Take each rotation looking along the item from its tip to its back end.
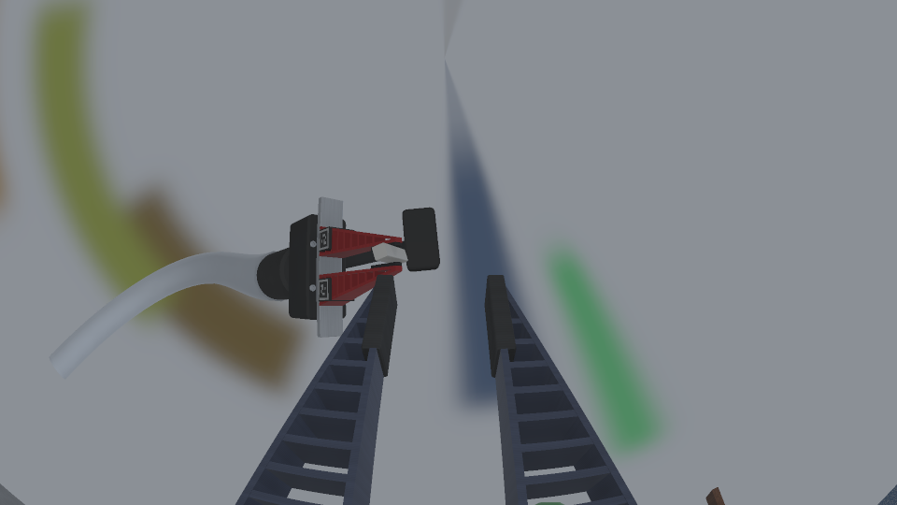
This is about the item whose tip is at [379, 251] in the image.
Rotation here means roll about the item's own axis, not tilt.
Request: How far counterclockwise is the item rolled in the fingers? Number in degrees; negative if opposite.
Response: +17
